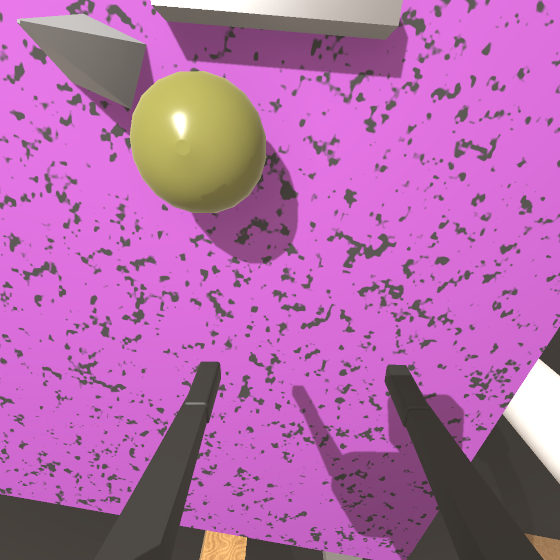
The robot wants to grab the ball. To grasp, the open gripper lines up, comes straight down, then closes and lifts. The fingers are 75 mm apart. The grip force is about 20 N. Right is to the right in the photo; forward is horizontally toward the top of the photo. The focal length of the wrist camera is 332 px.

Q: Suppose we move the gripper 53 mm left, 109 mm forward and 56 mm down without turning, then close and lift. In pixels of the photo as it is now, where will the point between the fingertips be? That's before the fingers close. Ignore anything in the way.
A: (194, 116)

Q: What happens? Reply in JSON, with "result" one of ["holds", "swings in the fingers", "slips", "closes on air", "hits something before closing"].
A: {"result": "holds"}
